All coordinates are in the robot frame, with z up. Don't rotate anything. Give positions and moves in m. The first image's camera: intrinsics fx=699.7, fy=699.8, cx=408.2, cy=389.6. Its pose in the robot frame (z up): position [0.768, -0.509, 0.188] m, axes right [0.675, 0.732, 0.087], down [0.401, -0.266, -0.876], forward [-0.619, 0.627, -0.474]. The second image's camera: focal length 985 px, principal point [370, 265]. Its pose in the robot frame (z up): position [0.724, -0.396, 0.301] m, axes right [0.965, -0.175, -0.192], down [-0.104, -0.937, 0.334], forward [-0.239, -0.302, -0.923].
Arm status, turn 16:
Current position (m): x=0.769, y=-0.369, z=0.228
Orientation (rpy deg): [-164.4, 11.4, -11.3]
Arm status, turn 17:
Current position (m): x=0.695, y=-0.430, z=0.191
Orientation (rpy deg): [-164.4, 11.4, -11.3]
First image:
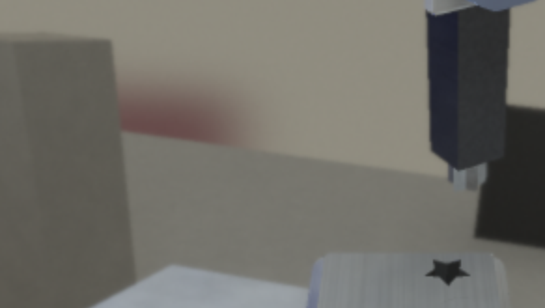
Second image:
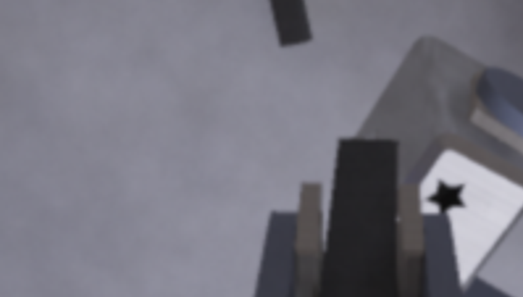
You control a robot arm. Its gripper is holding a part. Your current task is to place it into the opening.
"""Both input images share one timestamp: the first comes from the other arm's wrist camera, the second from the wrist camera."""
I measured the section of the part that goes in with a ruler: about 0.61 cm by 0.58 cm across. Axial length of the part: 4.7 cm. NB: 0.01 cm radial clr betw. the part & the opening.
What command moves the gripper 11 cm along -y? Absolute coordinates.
x=0.695, y=-0.540, z=0.191
